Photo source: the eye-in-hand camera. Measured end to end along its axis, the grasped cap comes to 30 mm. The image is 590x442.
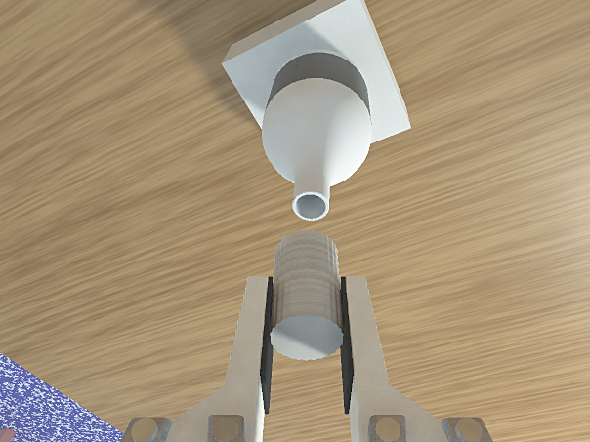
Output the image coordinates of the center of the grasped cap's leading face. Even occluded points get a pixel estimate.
[306, 253]

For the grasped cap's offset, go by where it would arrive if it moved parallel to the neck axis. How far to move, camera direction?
10.4 mm toward the camera.

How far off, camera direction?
10.4 mm too far from the camera.

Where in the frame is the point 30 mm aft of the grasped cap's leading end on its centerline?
[306, 337]

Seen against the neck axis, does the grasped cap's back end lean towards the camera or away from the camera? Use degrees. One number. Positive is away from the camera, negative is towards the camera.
0

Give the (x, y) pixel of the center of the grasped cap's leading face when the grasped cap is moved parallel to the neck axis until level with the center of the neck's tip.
[308, 232]

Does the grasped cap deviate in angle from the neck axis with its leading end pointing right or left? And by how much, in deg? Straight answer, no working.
Left, 3°

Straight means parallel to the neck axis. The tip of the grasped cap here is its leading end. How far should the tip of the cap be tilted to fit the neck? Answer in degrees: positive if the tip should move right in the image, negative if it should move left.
+3°

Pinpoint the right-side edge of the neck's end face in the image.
[329, 208]

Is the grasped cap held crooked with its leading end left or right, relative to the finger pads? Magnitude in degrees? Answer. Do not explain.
0°

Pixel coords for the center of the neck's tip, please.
[310, 206]
